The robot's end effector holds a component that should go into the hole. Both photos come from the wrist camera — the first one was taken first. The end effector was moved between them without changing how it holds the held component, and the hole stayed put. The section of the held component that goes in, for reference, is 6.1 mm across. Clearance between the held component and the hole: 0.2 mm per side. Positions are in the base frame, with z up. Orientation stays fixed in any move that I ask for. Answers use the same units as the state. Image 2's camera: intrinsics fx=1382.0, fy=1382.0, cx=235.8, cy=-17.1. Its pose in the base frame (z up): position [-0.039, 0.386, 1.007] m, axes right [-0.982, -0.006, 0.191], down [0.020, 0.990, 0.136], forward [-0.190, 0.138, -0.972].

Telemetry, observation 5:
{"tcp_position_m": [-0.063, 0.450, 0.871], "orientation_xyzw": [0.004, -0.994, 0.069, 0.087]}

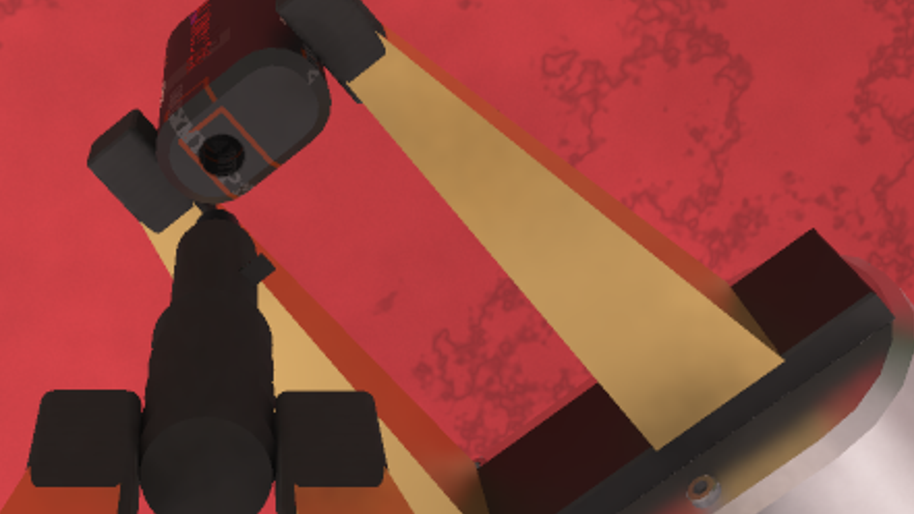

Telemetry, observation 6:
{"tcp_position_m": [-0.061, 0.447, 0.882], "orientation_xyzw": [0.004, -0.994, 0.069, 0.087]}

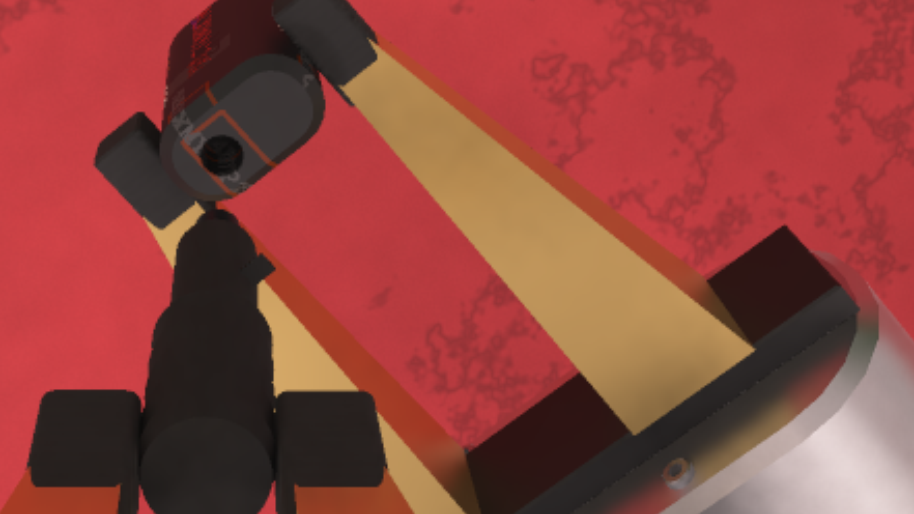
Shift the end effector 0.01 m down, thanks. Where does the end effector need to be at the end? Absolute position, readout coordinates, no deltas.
[-0.061, 0.447, 0.872]
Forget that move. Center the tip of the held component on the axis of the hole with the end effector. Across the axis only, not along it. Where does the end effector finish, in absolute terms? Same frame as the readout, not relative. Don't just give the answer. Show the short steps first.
Now at [-0.061, 0.447, 0.882]
Move by [-0.001, 0.002, 0.000]
x: -0.061 - 0.001 = -0.062
y: 0.447 + 0.002 = 0.449
z: 0.882 + 0.000 = 0.882
=> [-0.062, 0.449, 0.882]
